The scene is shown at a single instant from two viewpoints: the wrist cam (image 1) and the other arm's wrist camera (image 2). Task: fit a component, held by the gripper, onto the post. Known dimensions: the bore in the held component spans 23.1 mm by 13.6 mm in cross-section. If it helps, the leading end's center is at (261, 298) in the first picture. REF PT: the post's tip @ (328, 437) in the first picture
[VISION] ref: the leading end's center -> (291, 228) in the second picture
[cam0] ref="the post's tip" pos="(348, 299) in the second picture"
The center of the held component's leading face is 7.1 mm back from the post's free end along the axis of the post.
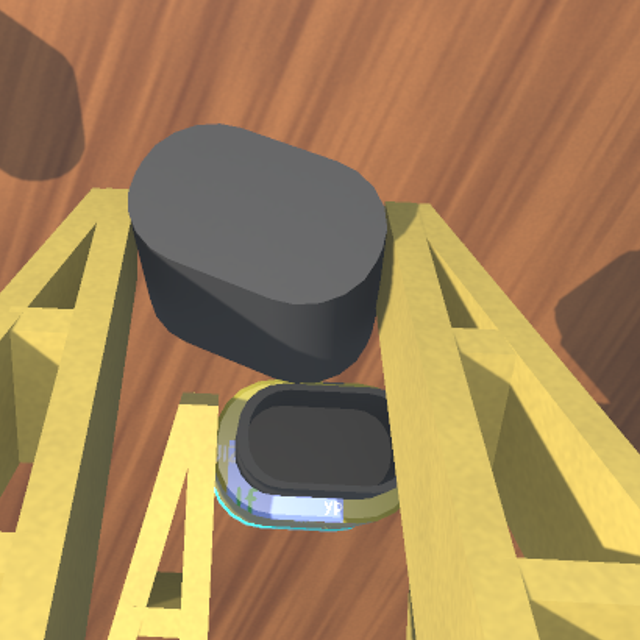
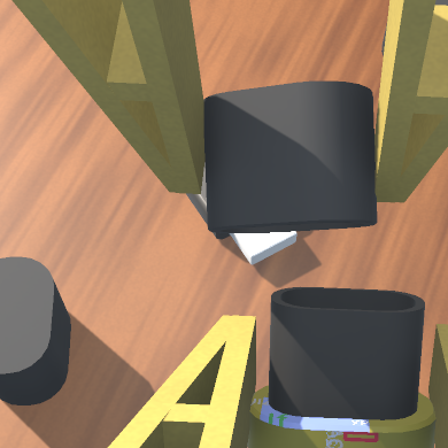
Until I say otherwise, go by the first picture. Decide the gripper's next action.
Swing the component's rear end 4° right and 14° down in the image, pivoting on its leading end. Turn it 22° counterclockwise, as seen from its rear end. Move the component 8 mm right and 15 mm down in the image. Then slide it straight on.
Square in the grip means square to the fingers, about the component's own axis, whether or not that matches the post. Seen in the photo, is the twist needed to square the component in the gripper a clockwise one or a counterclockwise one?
It's a counterclockwise twist.
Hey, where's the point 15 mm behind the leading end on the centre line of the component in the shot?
(257, 234)
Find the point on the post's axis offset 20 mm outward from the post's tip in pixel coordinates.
(348, 416)
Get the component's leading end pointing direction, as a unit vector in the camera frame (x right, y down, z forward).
[0.06, 0.54, 0.84]
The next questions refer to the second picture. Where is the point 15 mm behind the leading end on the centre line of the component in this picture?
(288, 131)
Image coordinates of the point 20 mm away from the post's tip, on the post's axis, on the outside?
(355, 155)
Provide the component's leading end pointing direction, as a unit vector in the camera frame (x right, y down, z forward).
[0.04, 1.00, 0.02]
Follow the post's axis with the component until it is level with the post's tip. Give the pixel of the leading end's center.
(290, 272)
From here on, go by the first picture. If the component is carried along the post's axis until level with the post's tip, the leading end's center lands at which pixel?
(258, 310)
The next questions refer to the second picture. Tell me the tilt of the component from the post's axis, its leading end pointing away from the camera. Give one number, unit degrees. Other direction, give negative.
-14
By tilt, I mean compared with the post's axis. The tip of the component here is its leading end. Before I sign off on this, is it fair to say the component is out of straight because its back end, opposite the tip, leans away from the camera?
Yes
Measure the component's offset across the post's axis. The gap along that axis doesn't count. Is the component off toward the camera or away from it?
away
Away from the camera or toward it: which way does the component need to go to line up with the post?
toward
